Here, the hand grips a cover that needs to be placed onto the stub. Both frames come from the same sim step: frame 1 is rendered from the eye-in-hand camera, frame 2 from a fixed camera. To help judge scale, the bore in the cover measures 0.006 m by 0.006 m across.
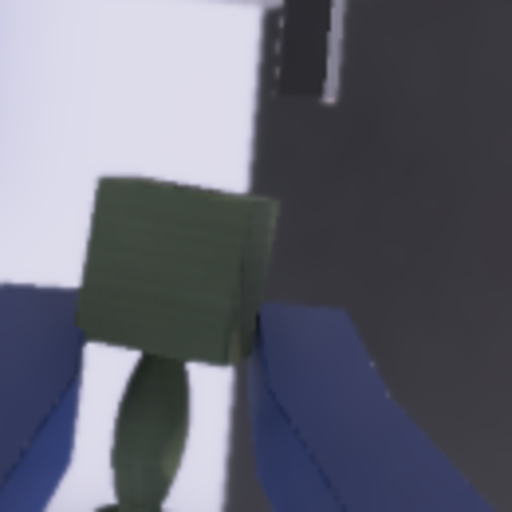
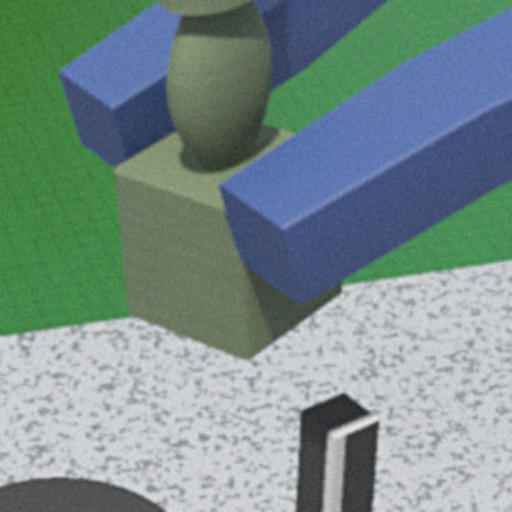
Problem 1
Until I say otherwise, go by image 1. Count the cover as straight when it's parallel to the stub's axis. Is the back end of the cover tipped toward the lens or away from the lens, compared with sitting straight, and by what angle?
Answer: Away from the lens, 2.6°
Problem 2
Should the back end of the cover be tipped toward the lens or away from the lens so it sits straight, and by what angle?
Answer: Toward the lens, 2.6°
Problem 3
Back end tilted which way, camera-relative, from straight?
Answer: Away from the camera.
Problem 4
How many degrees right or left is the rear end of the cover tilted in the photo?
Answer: 4.7° left.
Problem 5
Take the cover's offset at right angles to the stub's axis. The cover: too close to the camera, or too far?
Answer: Too far
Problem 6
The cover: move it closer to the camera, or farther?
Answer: Closer
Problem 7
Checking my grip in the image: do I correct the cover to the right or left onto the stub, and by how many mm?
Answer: Right, 10 mm
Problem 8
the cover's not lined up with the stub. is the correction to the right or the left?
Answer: to the right
